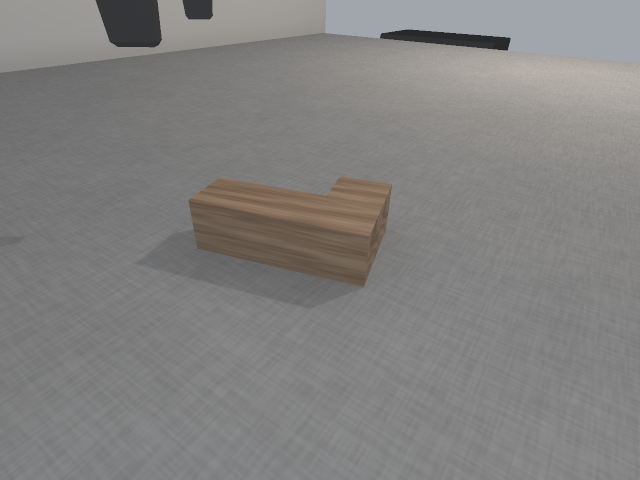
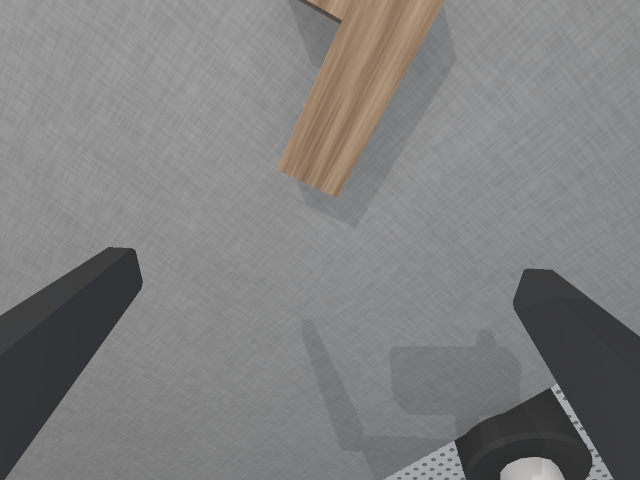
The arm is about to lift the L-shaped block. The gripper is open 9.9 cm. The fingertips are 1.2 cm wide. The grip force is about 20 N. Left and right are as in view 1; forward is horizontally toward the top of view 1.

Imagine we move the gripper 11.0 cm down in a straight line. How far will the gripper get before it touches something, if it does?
About 10.4 cm
